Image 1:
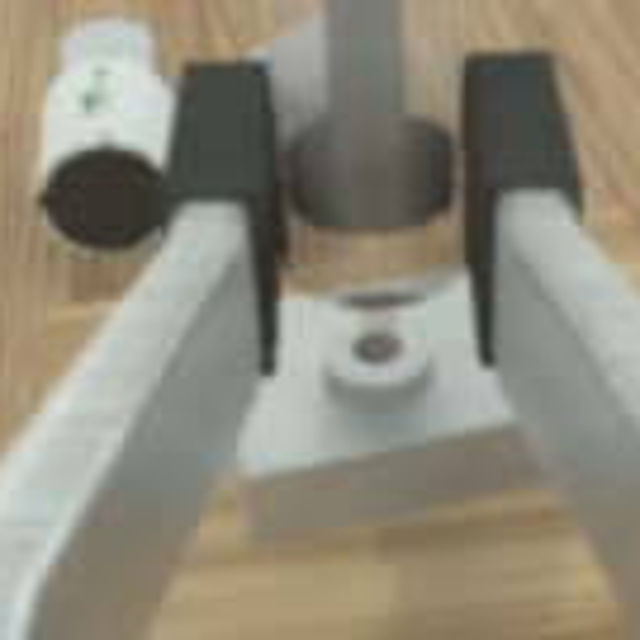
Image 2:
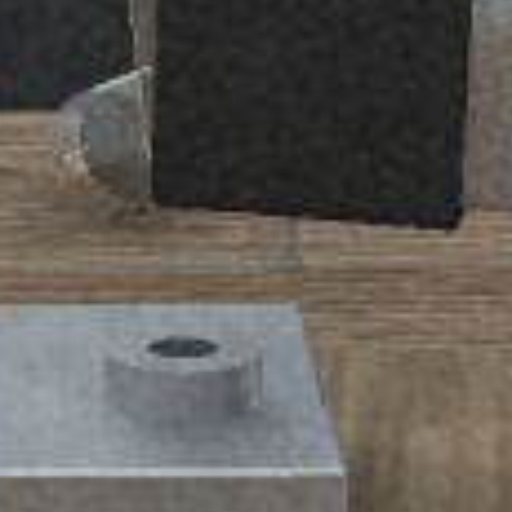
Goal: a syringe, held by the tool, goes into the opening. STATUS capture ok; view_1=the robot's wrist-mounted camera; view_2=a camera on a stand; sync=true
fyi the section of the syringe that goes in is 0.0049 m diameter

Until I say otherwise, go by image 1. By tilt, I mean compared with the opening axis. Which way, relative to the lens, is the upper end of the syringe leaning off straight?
Away from the lens
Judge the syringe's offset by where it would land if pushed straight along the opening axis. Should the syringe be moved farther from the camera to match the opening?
Yes
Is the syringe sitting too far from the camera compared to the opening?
No
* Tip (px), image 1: x=381, y=351
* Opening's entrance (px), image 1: x=377, y=347
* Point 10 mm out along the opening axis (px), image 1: x=374, y=284
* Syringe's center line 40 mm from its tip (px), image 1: x=364, y=39
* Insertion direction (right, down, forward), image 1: [0.01, 0.86, 0.51]
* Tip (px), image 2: x=280, y=282
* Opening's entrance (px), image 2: x=183, y=347
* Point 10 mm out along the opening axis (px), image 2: x=183, y=240
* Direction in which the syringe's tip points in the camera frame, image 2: [0.12, 0.97, 0.22]
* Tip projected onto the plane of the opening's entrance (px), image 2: x=279, y=352
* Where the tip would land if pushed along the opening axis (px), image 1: x=382, y=393
